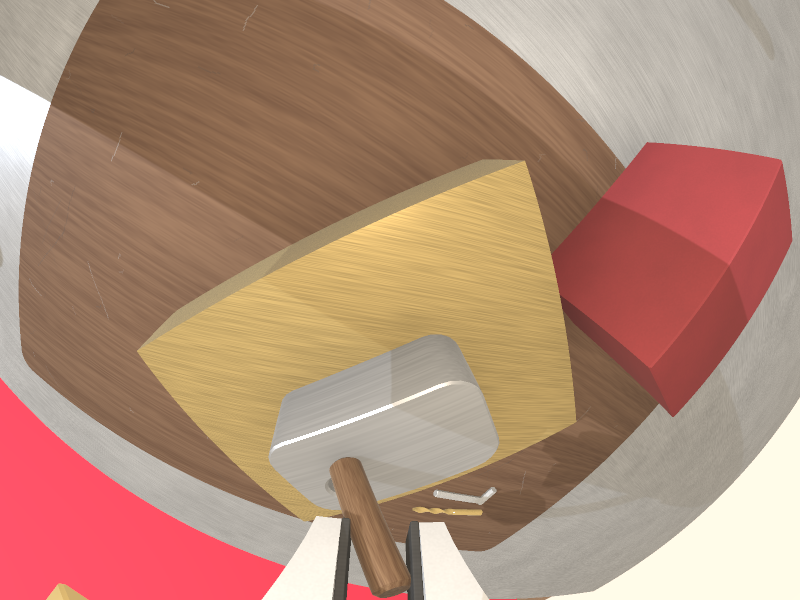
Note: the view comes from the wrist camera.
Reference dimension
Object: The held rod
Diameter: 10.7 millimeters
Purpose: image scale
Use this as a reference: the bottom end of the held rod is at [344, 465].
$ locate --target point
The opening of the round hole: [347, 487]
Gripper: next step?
Swing the held rod's back end 15 degrees left, pivoting on its tip. Shift the held rod 0.015 m farther from the camera. Then guide it straight in.
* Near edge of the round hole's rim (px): [347, 476]
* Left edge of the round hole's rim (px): [328, 486]
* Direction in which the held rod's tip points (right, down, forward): [-0.36, -0.39, 0.85]
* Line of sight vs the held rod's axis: 53 degrees
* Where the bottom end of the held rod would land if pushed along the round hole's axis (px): [344, 462]
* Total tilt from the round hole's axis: 15 degrees
